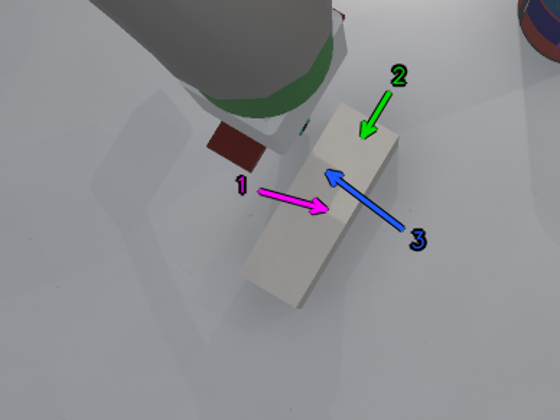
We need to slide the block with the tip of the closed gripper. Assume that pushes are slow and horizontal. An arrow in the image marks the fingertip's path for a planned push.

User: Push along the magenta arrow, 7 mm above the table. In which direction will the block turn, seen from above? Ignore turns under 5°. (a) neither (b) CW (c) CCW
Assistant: a
